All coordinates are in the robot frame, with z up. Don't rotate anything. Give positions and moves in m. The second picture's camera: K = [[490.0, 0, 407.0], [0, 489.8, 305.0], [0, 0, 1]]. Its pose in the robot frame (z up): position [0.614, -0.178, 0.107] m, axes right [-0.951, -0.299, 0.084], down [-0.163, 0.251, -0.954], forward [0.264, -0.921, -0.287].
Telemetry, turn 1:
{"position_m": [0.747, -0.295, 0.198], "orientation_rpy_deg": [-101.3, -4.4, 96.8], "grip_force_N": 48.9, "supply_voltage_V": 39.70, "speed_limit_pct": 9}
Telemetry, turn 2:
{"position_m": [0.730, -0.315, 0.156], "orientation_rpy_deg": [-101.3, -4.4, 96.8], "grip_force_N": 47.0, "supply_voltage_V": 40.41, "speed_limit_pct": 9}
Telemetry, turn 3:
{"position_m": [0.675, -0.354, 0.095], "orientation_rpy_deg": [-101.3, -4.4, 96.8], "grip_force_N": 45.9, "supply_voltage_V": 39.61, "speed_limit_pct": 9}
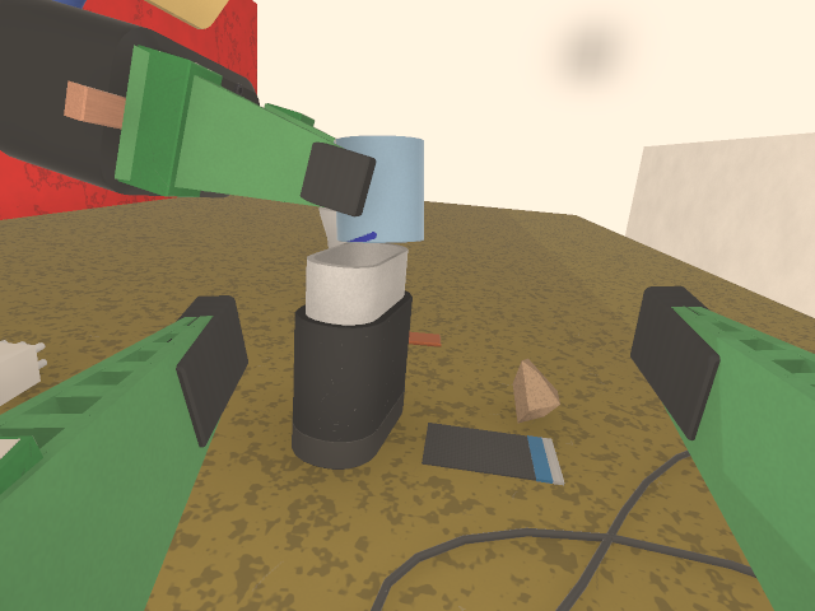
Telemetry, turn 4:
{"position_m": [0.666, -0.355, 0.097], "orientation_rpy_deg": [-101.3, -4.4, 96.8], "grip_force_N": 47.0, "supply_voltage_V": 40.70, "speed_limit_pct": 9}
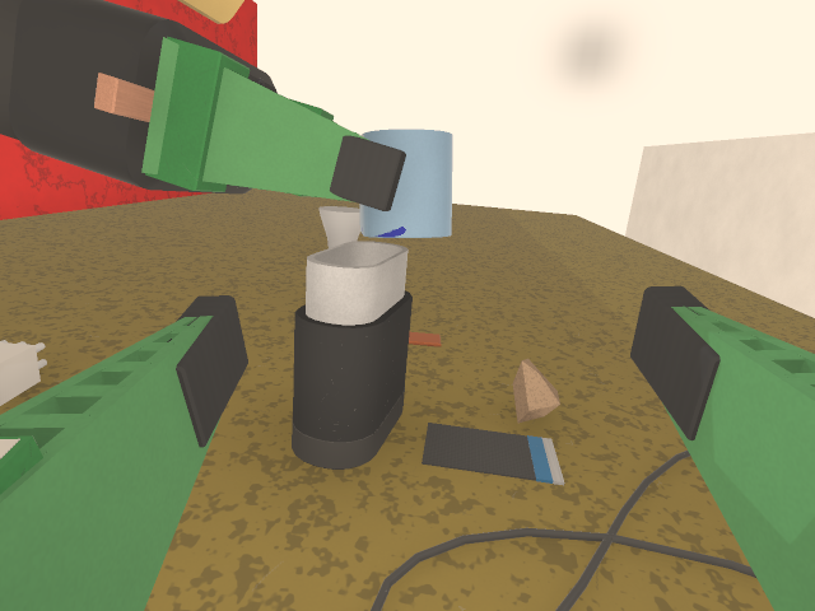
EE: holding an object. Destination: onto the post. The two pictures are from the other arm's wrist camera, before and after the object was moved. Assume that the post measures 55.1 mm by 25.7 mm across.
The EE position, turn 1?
[0.747, -0.295, 0.198]
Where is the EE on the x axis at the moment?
0.666
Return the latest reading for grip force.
47.0 N
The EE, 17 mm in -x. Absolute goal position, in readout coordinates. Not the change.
[0.649, -0.355, 0.097]
